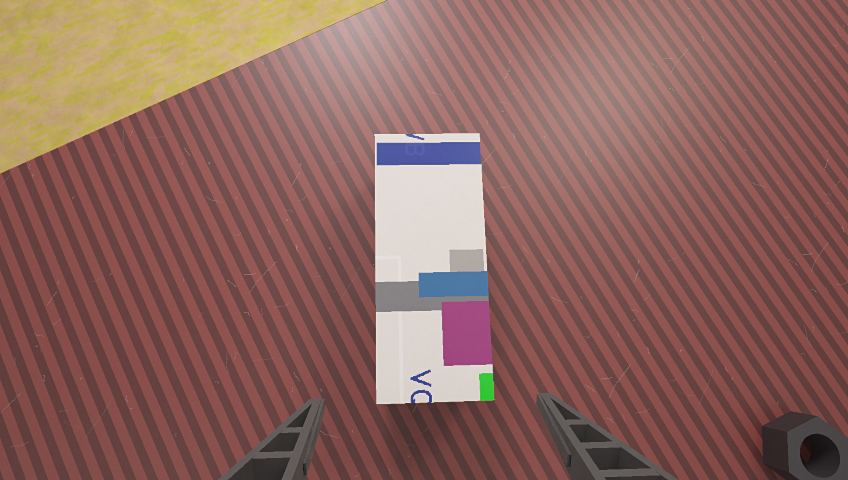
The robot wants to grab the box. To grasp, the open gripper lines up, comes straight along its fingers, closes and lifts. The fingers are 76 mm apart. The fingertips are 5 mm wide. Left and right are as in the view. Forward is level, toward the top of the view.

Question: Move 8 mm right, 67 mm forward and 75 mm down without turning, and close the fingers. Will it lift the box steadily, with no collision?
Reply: Yes

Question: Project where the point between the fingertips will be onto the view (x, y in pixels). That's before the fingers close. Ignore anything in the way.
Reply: (437, 255)

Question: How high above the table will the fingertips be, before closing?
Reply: 55 mm

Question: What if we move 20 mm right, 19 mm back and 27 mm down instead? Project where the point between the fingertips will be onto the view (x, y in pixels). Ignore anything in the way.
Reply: (477, 441)

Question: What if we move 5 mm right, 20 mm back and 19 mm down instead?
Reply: (441, 447)
